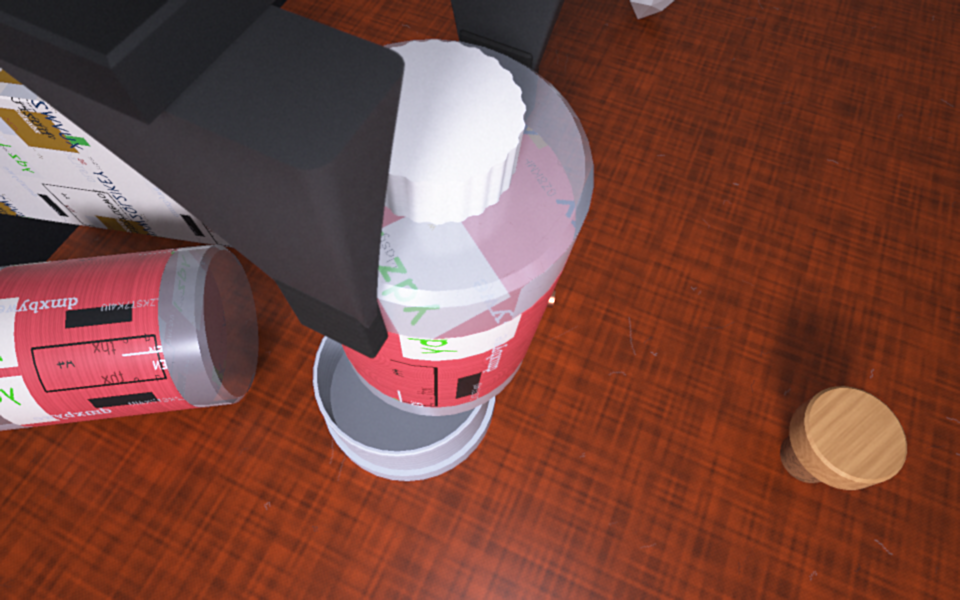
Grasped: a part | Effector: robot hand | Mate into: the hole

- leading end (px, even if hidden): x=437, y=325
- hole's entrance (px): x=402, y=366
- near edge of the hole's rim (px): x=420, y=448
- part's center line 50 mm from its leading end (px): x=436, y=252
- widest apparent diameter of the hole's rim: 172 px
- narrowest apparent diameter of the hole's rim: 157 px
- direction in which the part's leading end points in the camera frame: [-0.06, 0.38, 0.92]
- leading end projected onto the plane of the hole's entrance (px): x=441, y=356
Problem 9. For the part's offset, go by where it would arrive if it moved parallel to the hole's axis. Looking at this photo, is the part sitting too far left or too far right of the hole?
It's sitting too far right.
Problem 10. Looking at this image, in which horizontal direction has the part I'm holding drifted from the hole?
To the right.
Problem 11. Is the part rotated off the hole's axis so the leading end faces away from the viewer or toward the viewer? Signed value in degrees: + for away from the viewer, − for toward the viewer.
6
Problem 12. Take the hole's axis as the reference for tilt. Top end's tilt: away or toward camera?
toward
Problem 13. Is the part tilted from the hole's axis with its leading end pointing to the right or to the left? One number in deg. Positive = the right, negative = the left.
-2
